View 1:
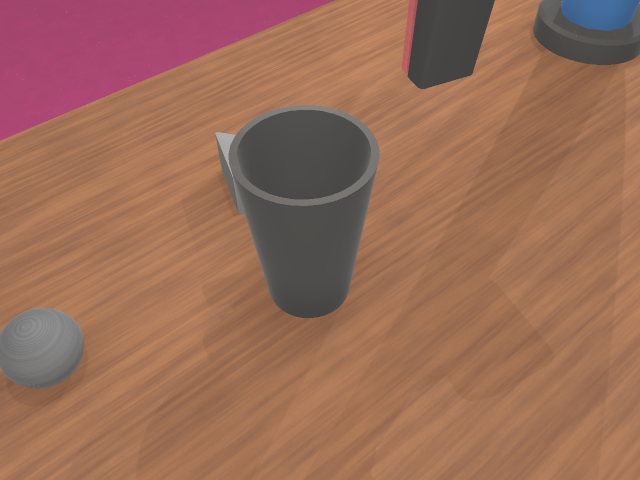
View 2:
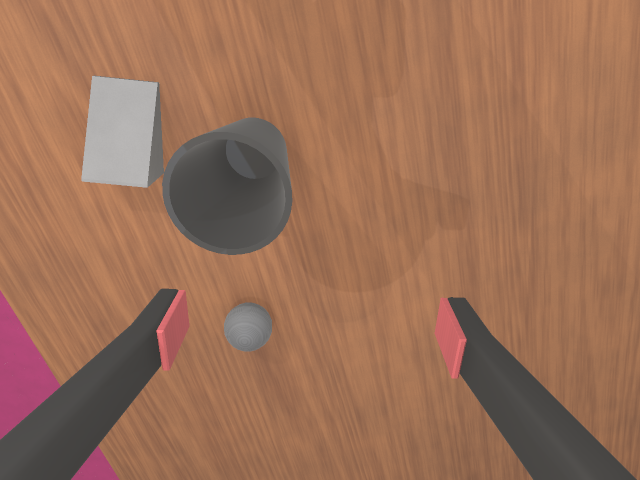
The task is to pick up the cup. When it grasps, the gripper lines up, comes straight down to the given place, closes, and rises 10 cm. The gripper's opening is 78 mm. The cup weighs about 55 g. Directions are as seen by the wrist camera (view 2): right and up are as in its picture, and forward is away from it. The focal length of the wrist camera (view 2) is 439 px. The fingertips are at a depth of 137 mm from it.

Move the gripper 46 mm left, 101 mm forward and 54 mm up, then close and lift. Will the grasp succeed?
Yes
